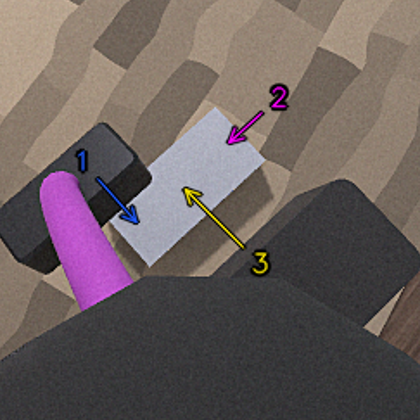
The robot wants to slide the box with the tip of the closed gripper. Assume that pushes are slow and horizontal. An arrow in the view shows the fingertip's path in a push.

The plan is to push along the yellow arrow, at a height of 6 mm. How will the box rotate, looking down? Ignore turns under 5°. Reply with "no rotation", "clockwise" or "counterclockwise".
no rotation
